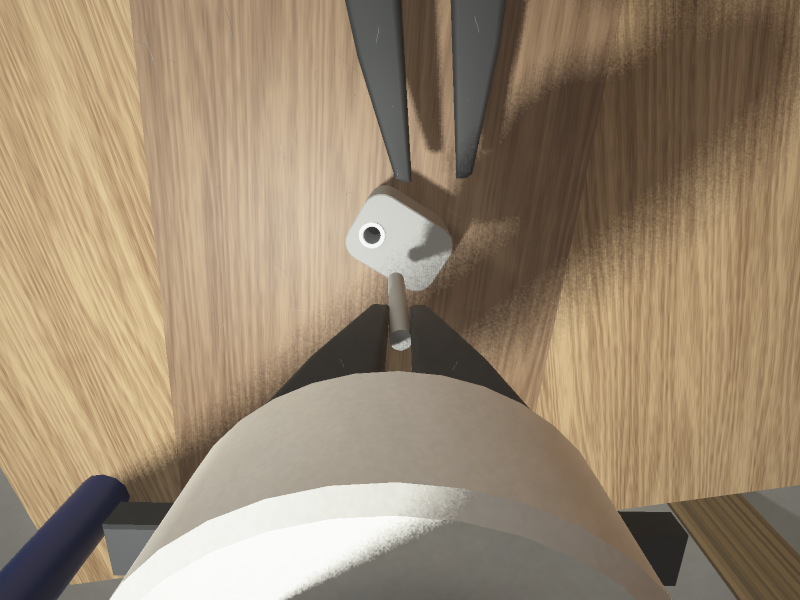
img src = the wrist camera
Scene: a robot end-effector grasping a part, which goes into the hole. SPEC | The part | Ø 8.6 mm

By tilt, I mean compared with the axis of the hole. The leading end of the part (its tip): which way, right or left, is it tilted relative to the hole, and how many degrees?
Left, 2°

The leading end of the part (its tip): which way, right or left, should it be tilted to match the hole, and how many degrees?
Right, 2°

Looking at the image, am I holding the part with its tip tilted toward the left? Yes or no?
Yes

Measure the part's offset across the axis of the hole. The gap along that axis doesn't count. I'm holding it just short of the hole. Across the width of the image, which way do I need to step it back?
To the left.

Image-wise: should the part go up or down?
Up
